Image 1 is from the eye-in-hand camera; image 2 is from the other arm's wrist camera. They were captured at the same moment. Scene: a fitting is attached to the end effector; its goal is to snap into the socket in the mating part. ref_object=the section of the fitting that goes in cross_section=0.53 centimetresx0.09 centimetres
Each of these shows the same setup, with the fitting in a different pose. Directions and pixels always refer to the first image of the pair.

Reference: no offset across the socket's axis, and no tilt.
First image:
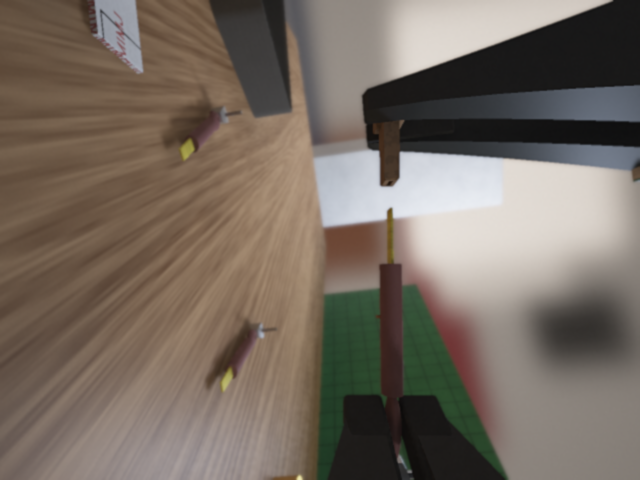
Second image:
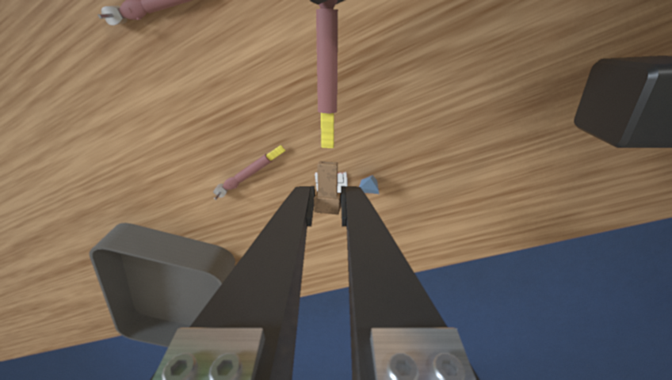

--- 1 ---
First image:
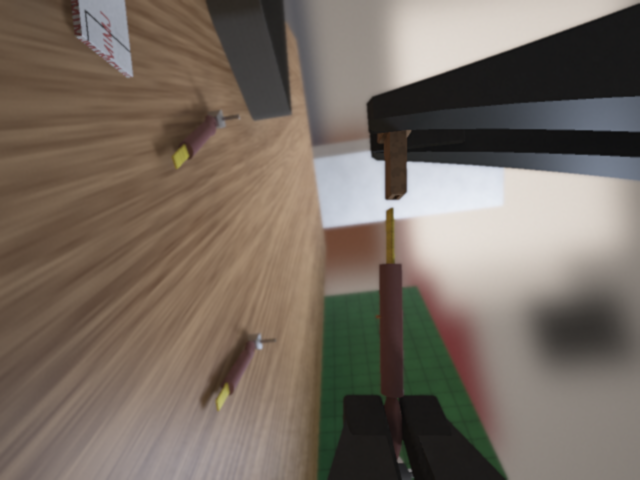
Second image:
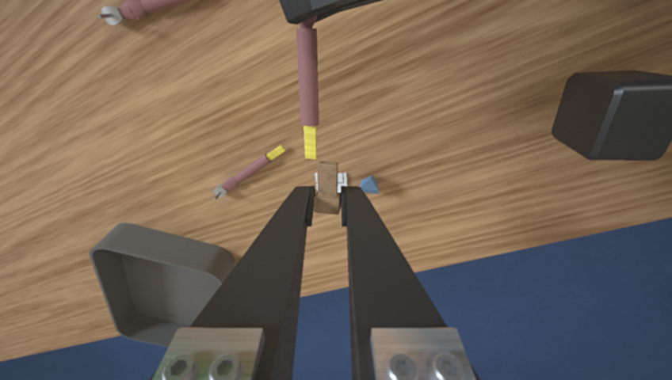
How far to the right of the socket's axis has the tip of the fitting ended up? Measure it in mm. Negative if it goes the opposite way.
-2
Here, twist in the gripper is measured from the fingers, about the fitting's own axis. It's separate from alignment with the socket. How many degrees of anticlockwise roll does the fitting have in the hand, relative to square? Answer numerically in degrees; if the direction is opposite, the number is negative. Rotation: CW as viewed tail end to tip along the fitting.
-7.4
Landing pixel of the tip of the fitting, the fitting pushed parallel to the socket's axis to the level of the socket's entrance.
(389, 203)

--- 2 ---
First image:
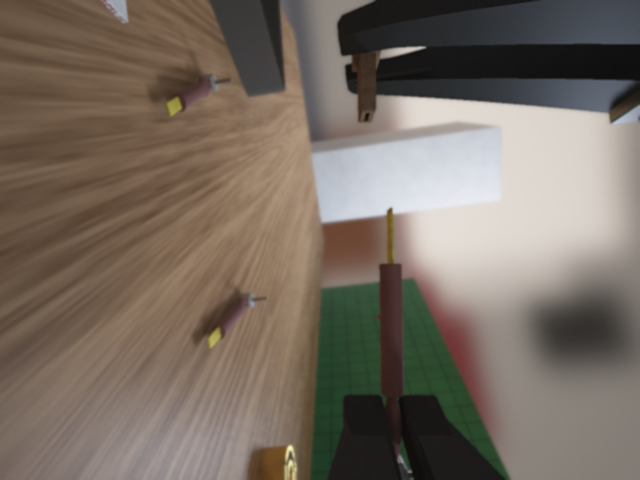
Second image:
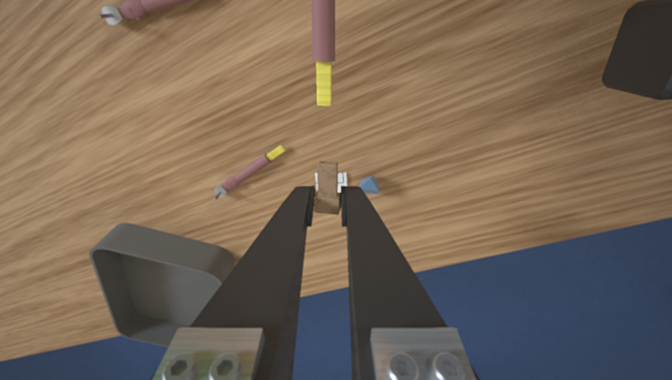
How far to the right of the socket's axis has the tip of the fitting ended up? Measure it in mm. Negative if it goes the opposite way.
+6
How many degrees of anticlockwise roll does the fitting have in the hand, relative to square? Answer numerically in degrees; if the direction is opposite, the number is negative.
0.0
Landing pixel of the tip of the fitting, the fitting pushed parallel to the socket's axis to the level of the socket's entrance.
(388, 117)

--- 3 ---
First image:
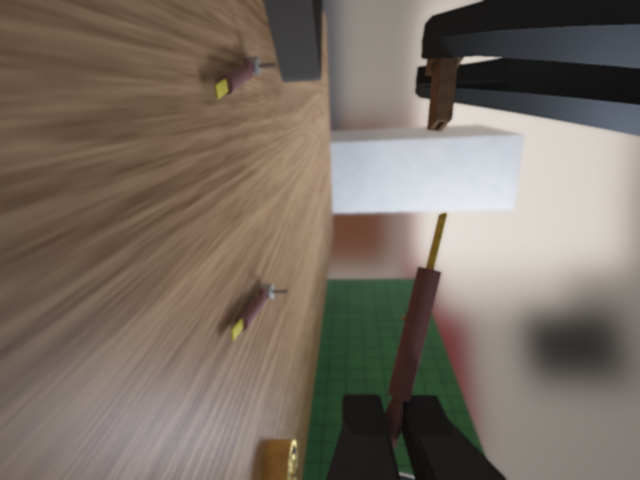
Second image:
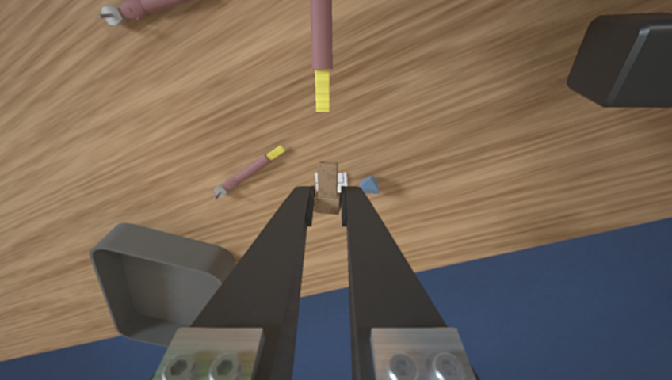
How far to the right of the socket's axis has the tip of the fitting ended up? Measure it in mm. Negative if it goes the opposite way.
+3
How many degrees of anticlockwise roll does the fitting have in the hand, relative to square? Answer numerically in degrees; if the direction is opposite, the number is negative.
+0.5
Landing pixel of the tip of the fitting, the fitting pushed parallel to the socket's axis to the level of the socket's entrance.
(450, 128)

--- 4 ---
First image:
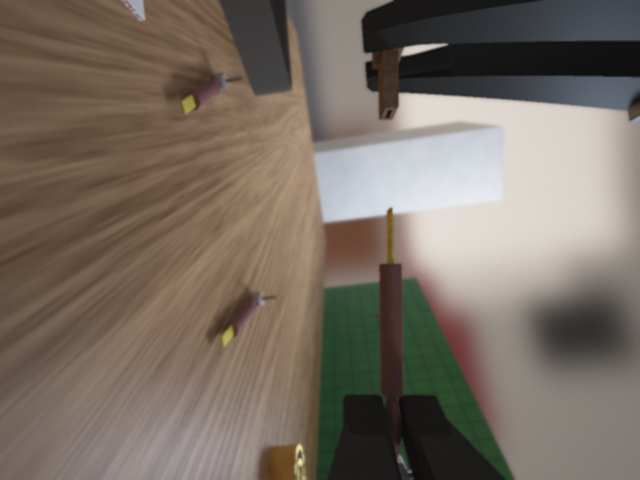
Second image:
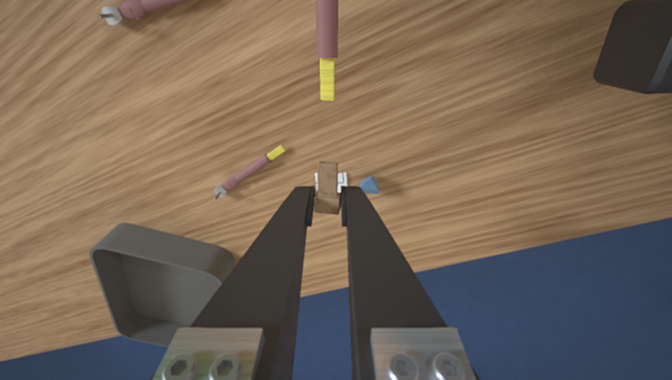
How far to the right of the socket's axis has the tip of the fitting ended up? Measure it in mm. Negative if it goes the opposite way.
0
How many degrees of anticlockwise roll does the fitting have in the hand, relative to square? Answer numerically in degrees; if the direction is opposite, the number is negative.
0.0
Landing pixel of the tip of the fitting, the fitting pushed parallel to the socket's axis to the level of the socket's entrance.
(388, 114)
